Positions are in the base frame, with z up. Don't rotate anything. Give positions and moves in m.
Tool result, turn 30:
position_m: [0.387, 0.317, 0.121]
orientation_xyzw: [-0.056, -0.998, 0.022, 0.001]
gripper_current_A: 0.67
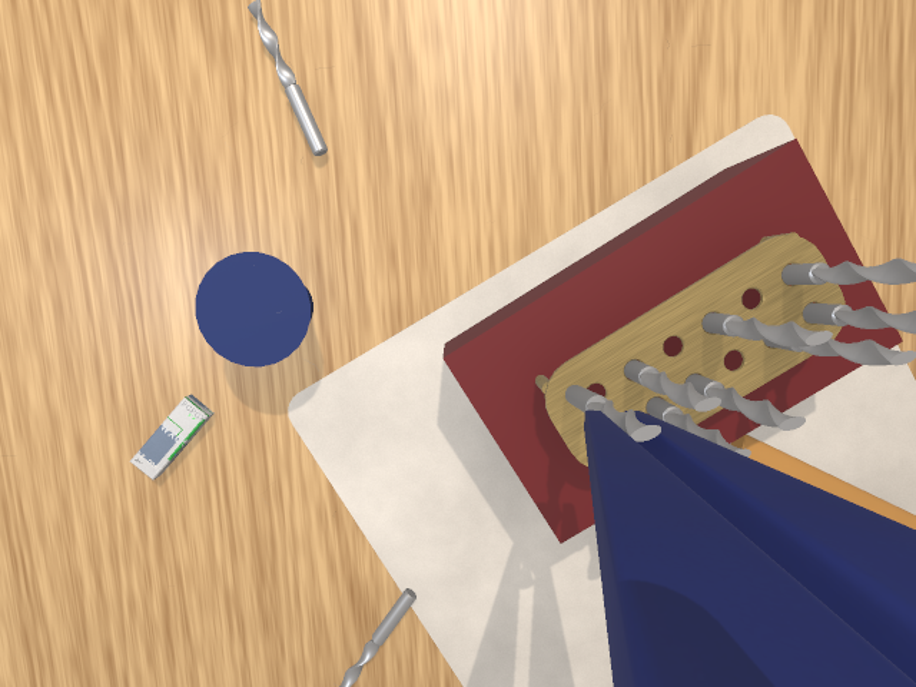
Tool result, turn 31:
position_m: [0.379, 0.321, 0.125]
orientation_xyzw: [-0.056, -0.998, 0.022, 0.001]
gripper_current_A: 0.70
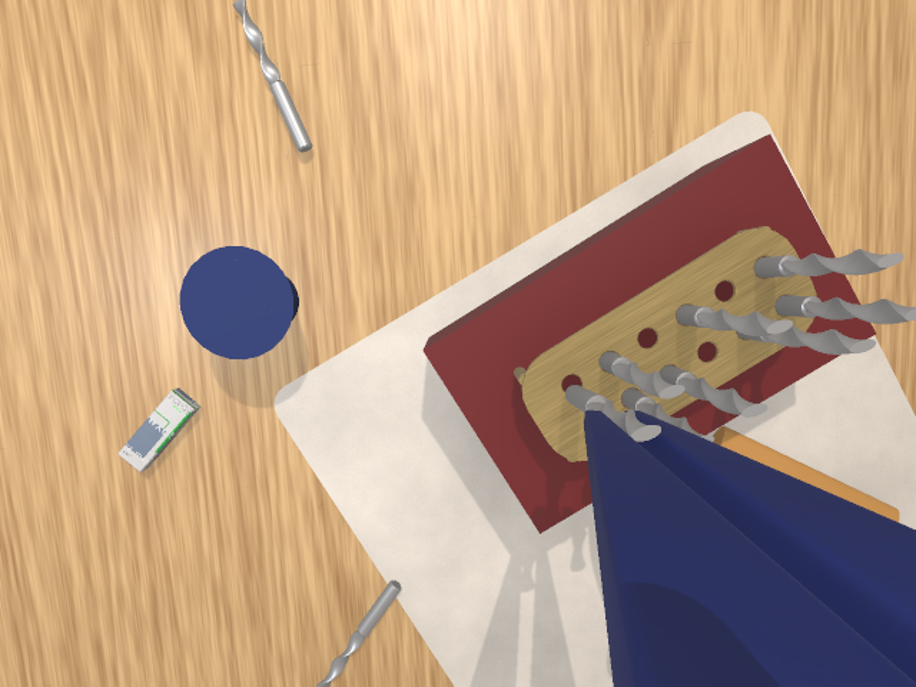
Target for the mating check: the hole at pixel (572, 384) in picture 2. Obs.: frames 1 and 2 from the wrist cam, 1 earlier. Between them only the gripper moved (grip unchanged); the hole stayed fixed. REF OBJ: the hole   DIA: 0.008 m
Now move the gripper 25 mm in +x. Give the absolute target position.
[0.404, 0.321, 0.125]
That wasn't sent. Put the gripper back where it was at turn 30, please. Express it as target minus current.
[0.008, -0.004, -0.004]
